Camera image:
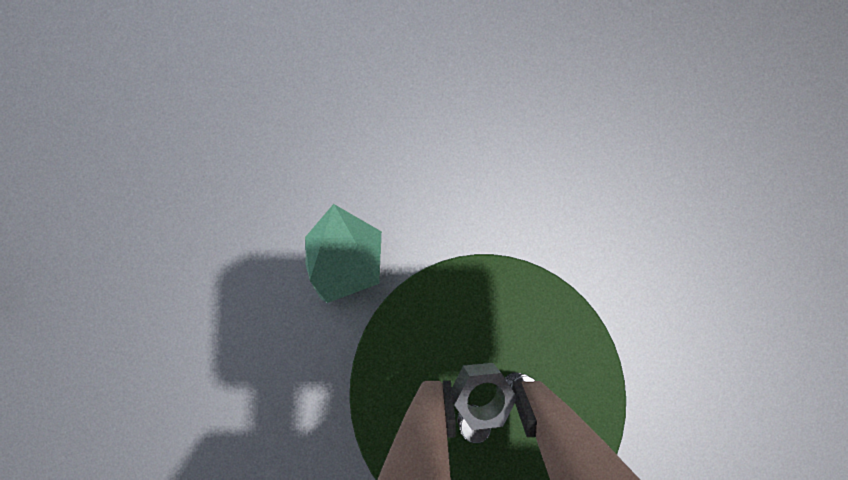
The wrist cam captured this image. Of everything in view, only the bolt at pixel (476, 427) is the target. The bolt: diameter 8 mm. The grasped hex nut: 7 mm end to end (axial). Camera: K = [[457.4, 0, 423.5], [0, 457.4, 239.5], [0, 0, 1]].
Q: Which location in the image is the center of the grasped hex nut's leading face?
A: x=478, y=389
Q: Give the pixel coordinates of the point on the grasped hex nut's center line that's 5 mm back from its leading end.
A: x=484, y=398
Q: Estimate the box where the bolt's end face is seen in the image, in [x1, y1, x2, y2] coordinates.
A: [460, 411, 491, 443]
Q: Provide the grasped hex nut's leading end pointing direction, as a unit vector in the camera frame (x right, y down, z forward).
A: [-0.14, -0.09, 0.99]
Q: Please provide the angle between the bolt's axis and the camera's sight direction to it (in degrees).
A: 12°
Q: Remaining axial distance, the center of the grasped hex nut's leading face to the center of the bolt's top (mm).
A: Hard to tell from nearly end-on: about 0 to 10 mm. A side view would settle it.
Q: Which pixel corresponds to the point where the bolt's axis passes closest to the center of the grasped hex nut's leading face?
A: x=479, y=433
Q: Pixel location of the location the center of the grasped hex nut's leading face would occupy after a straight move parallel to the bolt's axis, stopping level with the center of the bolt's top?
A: x=475, y=386
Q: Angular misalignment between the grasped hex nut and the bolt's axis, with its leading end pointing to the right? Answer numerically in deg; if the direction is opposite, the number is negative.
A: -8
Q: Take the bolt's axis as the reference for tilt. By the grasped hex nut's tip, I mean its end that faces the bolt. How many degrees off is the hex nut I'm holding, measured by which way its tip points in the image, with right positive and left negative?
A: -8°
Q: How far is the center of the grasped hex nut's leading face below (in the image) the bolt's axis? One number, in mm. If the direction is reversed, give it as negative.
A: -10.0
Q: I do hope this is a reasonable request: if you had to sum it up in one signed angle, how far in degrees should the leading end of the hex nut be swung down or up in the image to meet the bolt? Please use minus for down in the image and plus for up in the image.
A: -17°
